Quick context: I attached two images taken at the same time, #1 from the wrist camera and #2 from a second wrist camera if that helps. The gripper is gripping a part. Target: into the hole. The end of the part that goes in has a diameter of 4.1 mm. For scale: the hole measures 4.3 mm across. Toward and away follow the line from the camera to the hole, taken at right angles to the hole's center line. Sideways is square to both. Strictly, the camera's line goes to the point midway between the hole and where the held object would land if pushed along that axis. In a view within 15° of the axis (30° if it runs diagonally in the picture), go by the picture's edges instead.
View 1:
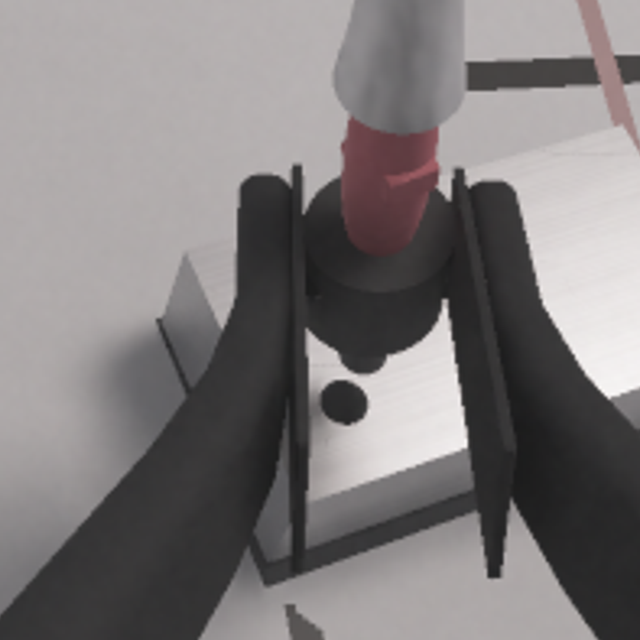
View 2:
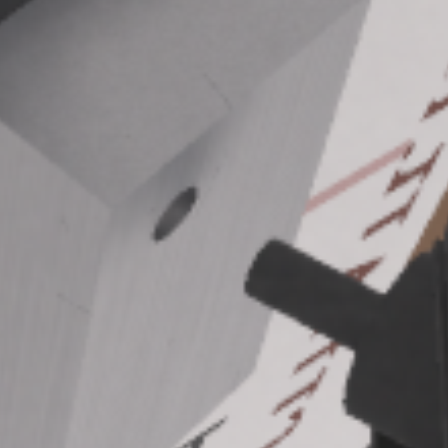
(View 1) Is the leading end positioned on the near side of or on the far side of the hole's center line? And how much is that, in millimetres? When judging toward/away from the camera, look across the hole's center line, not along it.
1 mm to the far side
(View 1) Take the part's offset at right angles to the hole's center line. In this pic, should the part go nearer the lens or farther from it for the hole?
Nearer
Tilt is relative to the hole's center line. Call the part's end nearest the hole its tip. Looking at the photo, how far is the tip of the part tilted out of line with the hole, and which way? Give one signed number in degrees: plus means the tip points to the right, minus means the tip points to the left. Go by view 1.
10.4°
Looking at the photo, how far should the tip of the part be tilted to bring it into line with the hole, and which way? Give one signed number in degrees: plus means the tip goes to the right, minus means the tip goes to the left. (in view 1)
-10.4°
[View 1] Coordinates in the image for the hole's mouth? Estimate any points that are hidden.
[344, 402]
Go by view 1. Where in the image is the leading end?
[362, 354]
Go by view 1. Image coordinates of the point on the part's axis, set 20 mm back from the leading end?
[380, 223]
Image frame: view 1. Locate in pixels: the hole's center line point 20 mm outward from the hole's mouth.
[405, 293]
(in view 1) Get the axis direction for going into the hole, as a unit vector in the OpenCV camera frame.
[-0.20, 0.50, 0.85]
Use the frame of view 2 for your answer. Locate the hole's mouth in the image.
[175, 213]
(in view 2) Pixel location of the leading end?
[261, 266]
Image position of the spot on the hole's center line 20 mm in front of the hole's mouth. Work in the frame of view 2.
[421, 408]
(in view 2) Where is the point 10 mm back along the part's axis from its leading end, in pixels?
[397, 337]
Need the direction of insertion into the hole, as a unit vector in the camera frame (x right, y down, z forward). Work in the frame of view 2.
[-0.77, -0.61, 0.21]
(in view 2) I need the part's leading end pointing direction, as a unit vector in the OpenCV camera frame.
[-0.85, -0.45, 0.26]
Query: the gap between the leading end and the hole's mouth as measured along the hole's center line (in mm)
6
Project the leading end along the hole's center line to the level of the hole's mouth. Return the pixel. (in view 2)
[188, 208]
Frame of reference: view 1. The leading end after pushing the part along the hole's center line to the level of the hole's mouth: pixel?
[345, 385]
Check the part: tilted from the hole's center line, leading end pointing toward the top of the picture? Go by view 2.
no
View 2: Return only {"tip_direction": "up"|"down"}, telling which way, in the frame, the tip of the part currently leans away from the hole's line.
{"tip_direction": "down"}
